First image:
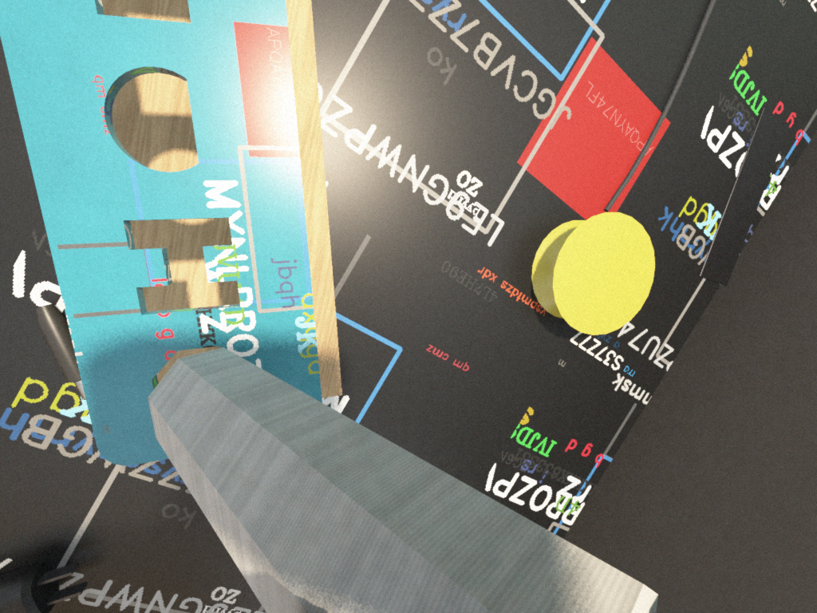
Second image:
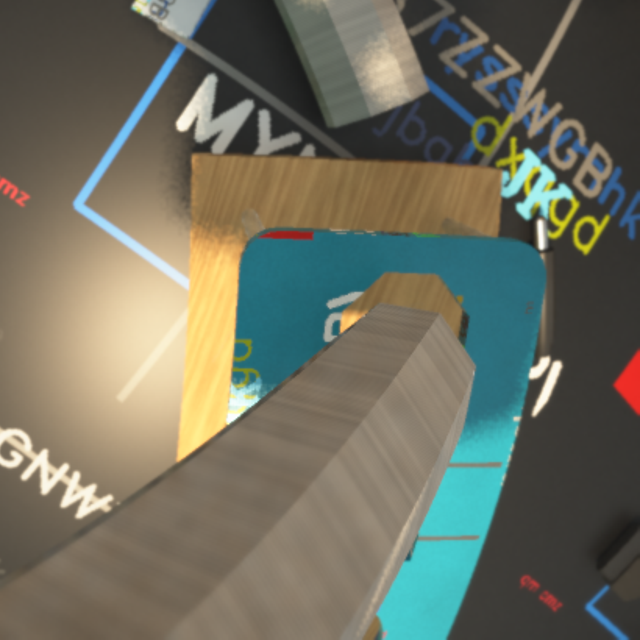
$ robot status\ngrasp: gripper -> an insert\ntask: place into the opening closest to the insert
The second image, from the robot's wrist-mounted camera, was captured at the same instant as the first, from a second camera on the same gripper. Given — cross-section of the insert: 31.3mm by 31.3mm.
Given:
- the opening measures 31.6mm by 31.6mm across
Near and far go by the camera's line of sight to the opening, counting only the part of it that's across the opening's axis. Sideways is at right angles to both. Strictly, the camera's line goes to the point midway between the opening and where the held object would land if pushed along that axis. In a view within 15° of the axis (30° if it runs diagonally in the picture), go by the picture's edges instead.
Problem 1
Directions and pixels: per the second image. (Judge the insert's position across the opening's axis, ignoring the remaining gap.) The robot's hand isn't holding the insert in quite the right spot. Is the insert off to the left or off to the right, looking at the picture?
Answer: It's off to the left.
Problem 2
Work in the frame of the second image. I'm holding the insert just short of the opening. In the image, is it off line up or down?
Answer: down
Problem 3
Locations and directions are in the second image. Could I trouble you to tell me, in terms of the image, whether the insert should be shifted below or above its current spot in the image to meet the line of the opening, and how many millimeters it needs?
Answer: Above, 3.4 mm
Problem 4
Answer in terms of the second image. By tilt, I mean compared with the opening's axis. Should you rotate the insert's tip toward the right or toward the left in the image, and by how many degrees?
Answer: Toward the left, 29°
